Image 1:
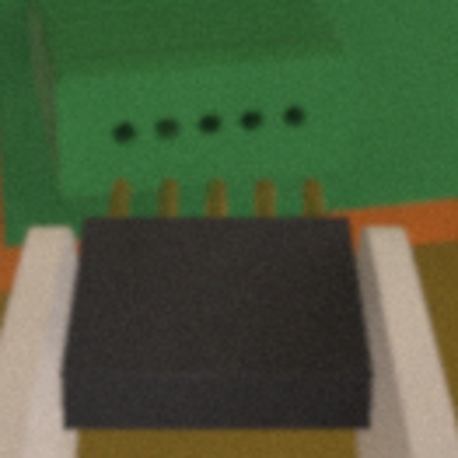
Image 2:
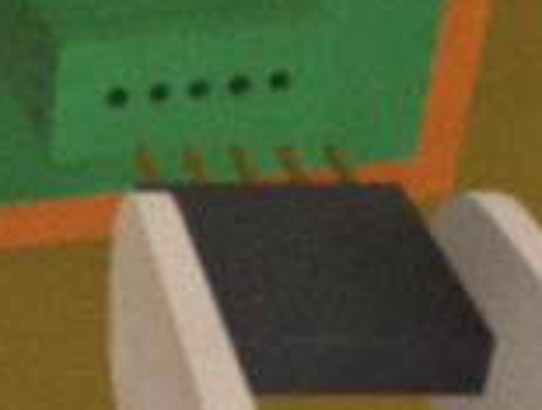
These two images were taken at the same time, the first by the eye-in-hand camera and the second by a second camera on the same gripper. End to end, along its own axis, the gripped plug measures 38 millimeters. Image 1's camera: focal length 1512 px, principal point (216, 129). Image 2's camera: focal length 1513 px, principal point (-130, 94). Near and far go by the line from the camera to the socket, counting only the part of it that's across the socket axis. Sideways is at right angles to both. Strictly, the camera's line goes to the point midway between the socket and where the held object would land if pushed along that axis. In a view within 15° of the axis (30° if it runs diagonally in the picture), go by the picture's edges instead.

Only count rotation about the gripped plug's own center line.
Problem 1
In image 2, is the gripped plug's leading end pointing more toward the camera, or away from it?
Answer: away

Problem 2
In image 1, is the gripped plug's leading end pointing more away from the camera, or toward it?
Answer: away

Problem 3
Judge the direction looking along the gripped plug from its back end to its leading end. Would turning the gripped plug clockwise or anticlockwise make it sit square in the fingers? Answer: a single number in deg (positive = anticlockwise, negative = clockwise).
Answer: 0
